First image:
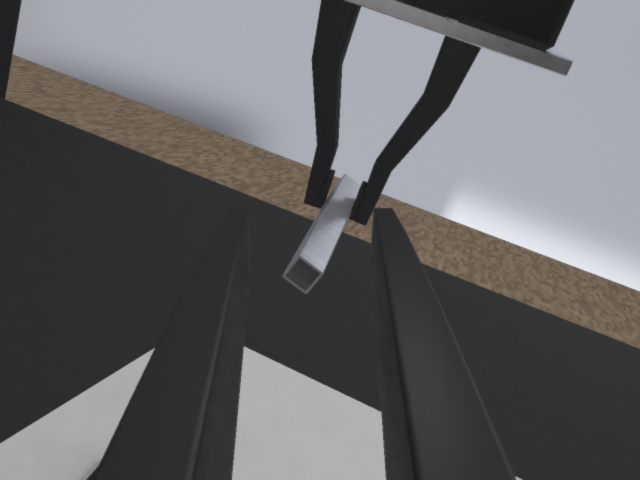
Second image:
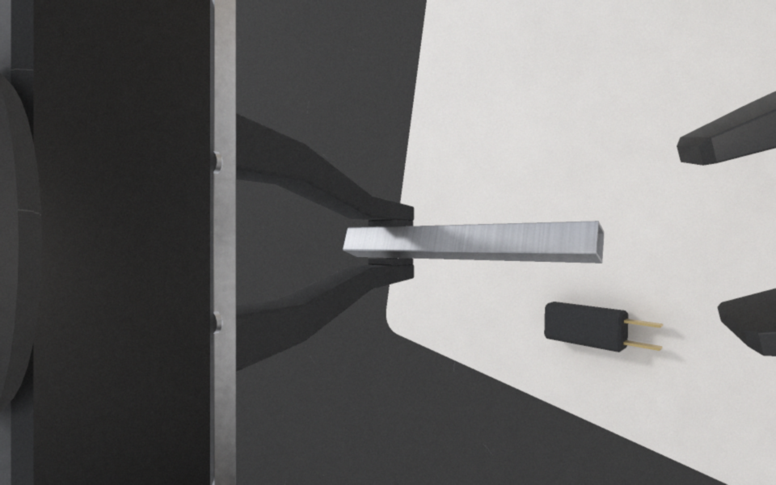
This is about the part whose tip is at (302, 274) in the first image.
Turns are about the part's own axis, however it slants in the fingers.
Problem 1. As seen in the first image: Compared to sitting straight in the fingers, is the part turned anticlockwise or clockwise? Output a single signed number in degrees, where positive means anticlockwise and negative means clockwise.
-18
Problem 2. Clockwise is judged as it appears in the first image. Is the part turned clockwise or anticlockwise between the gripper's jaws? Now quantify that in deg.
clockwise, 18°
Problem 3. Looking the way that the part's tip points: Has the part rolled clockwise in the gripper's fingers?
no
